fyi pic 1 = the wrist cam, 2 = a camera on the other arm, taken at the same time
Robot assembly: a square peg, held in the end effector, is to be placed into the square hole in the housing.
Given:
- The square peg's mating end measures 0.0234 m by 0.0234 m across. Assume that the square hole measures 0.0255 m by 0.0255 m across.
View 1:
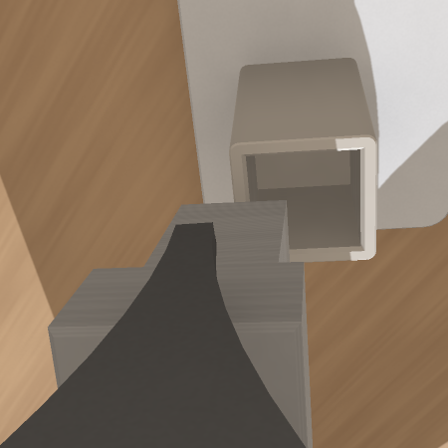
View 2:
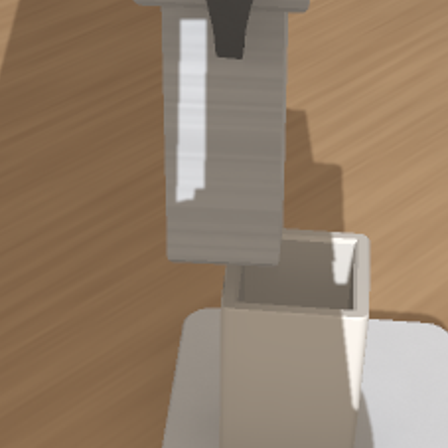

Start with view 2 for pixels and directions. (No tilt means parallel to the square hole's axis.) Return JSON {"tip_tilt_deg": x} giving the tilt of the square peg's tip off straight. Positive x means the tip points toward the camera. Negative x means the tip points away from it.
{"tip_tilt_deg": 14}

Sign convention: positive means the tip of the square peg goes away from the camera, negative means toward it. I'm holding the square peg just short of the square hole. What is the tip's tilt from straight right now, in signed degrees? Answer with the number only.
-14

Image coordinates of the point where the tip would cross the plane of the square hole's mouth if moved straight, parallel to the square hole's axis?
[226, 280]

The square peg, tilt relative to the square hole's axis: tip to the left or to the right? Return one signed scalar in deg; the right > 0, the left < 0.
1

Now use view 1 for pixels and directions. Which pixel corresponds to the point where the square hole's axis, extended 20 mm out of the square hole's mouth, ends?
[307, 251]

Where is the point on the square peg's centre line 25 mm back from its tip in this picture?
[225, 293]

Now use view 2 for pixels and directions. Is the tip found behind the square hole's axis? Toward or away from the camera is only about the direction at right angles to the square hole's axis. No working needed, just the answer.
No

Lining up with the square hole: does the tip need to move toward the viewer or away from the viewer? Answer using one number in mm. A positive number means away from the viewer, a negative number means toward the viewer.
5.3

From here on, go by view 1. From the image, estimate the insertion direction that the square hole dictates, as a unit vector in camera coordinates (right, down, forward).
[0.06, -0.53, 0.85]

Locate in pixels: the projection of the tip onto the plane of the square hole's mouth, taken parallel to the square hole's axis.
[239, 229]

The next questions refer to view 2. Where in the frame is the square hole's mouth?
[297, 269]

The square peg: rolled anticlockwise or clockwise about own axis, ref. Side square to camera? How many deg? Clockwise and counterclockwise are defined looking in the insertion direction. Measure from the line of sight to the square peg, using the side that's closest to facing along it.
Clockwise, 4 deg

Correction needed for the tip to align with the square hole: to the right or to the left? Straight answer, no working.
Right

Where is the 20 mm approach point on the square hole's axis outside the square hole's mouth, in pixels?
[302, 193]

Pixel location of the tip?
[227, 246]

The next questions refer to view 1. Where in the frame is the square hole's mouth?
[305, 204]

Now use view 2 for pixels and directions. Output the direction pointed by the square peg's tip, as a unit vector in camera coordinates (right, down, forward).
[-0.04, 0.85, 0.53]

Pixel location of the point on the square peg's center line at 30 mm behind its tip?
[227, 107]

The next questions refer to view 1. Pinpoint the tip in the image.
[237, 250]

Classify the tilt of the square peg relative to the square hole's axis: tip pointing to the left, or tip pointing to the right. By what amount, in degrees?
Right, 3 deg

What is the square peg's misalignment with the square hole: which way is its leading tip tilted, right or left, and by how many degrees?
Right, 3 degrees

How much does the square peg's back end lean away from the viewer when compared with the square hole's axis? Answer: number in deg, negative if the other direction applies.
-14
